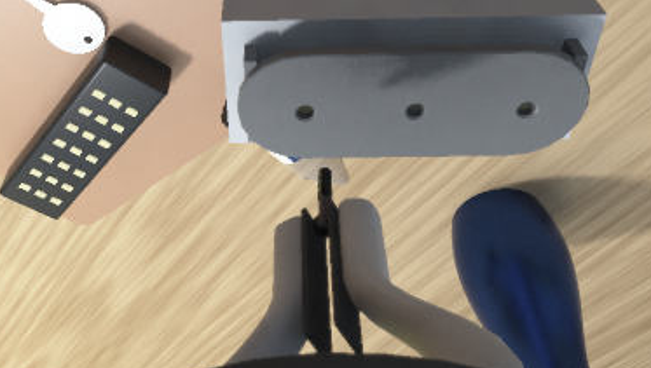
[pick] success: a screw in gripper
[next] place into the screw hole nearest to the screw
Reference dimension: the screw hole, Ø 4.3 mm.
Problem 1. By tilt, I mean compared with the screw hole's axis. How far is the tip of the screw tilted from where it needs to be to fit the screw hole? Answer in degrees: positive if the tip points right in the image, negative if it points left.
+3°

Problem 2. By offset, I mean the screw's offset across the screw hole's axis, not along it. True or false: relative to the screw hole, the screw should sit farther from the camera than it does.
False

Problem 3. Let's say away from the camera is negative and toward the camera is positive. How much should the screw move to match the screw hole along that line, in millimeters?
+1.3 mm

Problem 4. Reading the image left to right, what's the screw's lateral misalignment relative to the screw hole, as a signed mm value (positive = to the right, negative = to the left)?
+3.2 mm

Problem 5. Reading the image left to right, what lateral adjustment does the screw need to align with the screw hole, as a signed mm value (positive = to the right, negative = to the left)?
-3.2 mm

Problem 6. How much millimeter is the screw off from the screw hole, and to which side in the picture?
3.2 mm to the right
